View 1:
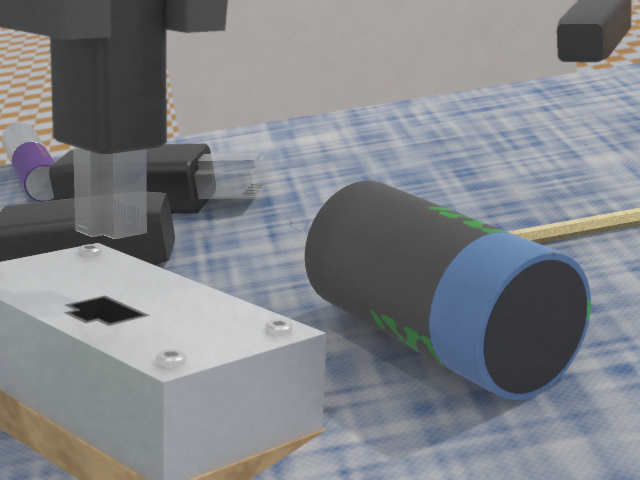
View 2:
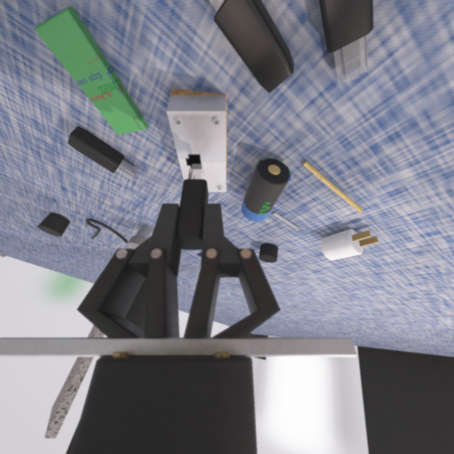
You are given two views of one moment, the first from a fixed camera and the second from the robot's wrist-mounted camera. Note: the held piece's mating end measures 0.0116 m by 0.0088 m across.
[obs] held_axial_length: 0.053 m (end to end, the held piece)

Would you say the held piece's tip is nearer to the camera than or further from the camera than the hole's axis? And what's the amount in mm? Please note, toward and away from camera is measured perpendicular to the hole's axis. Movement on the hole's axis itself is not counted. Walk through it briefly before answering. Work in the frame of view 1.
View 1: tip at (111, 229), hole at (106, 310)
View 2: tip at (198, 170), hole at (195, 162)
Let g be the gap along the axis, d the offset away from view 1's camera, and s the offset to the right in view 1
s ≈ 0.9 mm
In view 1 it looks 13.8 mm out along the axis: 0.94 g + 0.33 d = 13.8
In view 2 it looks 5.0 mm out along the axis: 0.66 g - 0.7 d + 0.27 s = 5.0
Solving: g = 12.8 mm, d = 5.3 mm
So: 5.3 mm further

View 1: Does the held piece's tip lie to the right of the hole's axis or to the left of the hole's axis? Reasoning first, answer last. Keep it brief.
Tip at (111, 229), hole at (106, 310)
Gap along the axis ≈ 12.8 mm
Pushed straight in, it lands at (111, 300)
Its miss has a component of 5.4 px to the right
Scale that way ≈ 5.91 px/mm
Offset = 5.4 / 5.91 = 0.9 mm
So: right
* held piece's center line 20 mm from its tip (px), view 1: (109, 113)
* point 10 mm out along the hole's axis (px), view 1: (105, 253)
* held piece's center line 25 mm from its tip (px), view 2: (195, 200)
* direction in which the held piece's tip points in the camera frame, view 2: [0.00, -0.85, 0.52]
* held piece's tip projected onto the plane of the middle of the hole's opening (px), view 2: (199, 157)

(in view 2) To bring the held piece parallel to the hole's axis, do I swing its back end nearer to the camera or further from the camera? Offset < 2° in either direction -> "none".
none
